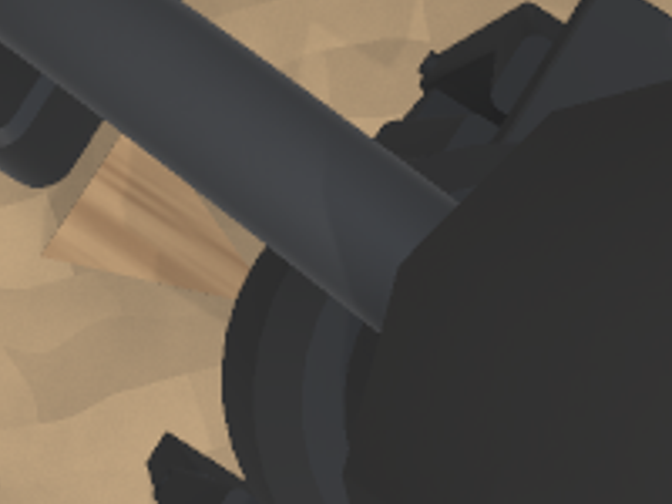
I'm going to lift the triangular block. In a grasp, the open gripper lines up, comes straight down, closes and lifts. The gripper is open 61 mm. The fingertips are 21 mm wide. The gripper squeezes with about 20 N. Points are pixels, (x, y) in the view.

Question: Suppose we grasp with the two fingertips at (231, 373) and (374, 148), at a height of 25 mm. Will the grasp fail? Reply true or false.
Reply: true
